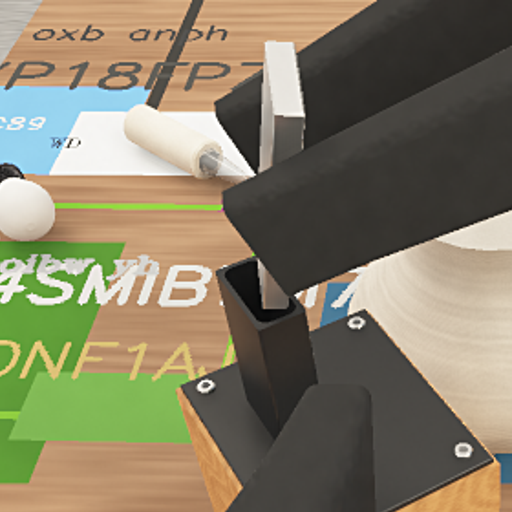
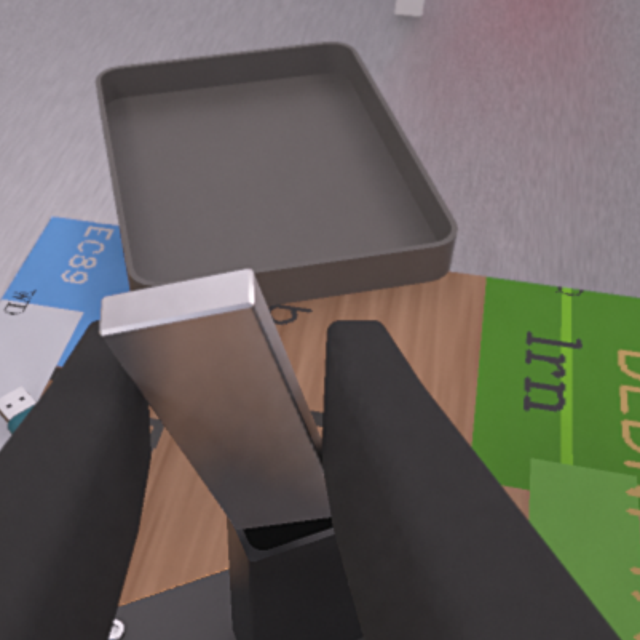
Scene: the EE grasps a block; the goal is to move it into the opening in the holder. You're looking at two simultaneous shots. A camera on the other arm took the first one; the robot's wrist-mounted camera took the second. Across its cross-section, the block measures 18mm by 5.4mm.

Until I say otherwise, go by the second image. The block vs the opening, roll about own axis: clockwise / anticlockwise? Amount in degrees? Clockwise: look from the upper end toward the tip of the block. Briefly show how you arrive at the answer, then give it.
Across its tip, its midline runs from [237, 515] to [340, 500]
Matched to the opening, that would run from [240, 531] to [335, 484]
So it's rolled about 21° clockwise
=> 21° clockwise
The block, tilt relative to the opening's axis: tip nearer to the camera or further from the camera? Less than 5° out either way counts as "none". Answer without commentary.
further
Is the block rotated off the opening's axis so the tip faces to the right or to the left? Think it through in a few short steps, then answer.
Tip at [288, 508]
50 mm back along its center line: [194, 337]
If it were straight, that would be at [296, 274]
The difference has a component of 95.8 px to the left
At about 8.29 px/mm, that's 95.8 / 8.29 = 11.6 mm
Its upper end leans asin(11.6 / 50) = 13° that way, so its tip points to the right
=> right
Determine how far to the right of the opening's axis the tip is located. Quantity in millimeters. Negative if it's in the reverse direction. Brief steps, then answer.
Tip at [288, 508], opening at [304, 511]
Gap along the axis ≈ 5.8 mm
Pushed straight in, it lands at [287, 528]
Its miss has a component of 16.3 px to the left
Scale that way ≈ 5.95 px/mm
Offset = 16.3 / 5.95 = 2.7 mm
=> -2.7
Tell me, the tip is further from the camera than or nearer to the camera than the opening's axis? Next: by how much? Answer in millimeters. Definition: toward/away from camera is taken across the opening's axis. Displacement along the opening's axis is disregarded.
3.6 mm nearer
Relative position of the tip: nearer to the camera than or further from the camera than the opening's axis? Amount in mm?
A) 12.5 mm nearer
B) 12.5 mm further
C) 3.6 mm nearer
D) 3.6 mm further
C
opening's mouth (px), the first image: [259, 290]
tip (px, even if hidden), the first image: [271, 276]
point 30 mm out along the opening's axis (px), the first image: [236, 179]
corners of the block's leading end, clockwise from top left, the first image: [257, 246], [278, 246], [285, 308], [264, 308]
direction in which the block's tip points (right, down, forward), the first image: [-0.19, 0.48, 0.86]
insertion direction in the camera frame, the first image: [0.02, 0.66, 0.75]
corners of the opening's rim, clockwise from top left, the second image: [233, 509], [351, 470], [376, 513], [254, 554]
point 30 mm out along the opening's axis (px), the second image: [311, 393]
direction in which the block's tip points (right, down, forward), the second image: [0.27, 0.53, 0.81]
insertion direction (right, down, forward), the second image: [0.02, 0.68, 0.73]
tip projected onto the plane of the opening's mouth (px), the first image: [275, 296]
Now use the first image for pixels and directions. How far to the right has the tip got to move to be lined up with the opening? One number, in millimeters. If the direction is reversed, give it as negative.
-3.2
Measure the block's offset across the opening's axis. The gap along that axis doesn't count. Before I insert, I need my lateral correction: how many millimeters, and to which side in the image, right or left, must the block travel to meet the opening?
3.2 mm, left
